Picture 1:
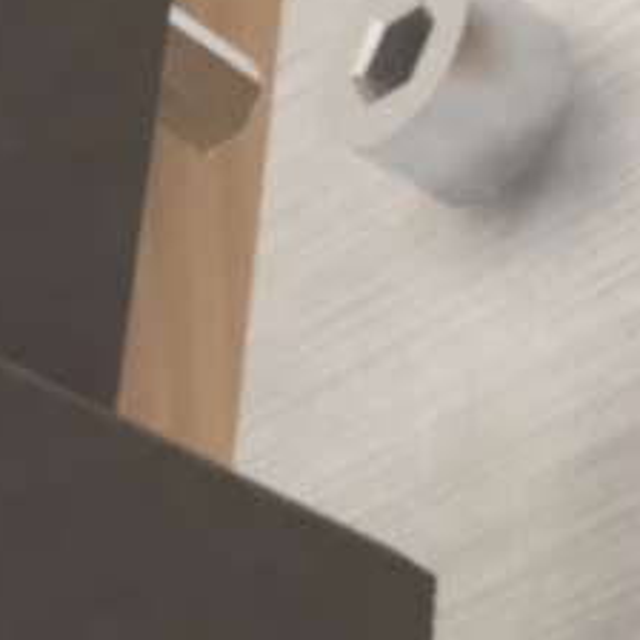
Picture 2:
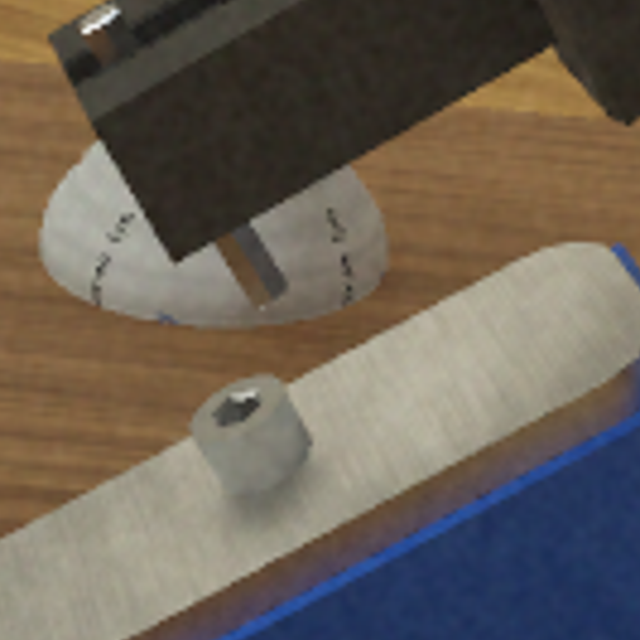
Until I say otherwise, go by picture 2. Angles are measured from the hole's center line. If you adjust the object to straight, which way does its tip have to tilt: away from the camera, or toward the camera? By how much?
Away from the camera, 4 degrees

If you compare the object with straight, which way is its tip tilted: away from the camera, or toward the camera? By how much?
Toward the camera, 4 degrees

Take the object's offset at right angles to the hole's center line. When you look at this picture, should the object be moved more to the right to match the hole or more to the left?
left

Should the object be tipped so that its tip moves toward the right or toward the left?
Its tip should move toward the left.

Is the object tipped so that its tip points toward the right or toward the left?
Its tip points toward the right.
